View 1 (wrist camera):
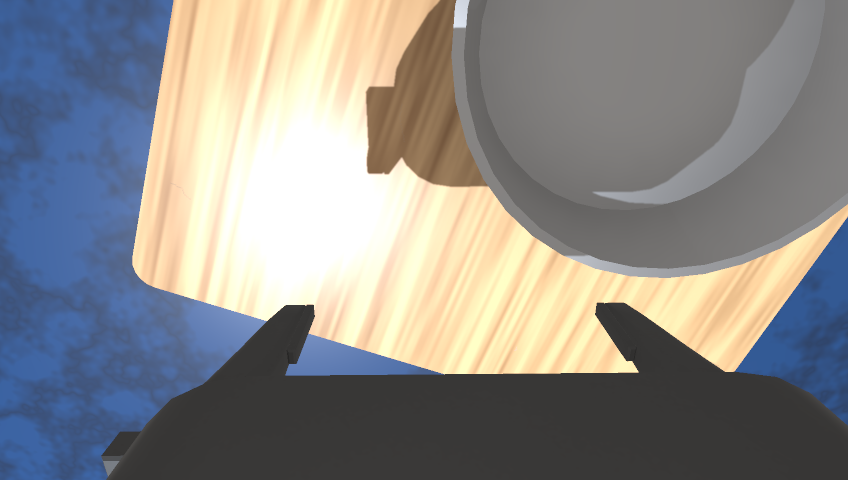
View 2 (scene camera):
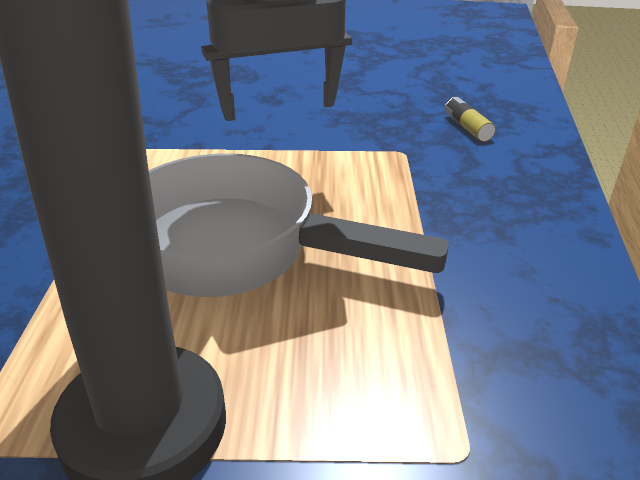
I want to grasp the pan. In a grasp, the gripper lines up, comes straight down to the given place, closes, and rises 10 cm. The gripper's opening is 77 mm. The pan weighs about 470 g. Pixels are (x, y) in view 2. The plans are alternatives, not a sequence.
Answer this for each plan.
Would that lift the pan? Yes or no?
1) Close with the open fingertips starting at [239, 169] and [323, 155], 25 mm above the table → No
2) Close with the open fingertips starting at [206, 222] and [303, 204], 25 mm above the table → No
